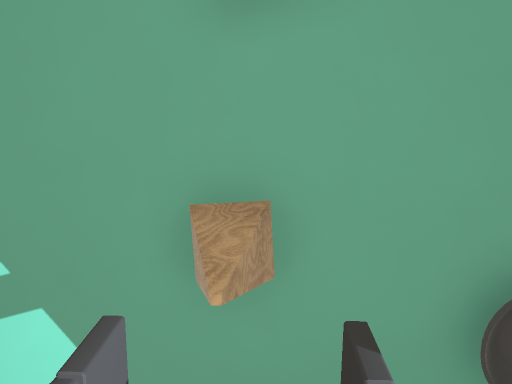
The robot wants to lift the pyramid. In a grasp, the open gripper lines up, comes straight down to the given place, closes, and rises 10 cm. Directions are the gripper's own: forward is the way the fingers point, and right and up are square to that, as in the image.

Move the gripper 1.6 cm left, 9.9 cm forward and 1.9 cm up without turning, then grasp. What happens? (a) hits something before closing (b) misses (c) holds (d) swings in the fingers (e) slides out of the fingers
b

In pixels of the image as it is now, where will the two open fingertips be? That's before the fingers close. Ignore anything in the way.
(157, 213) and (281, 215)

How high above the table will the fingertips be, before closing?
6.7 cm
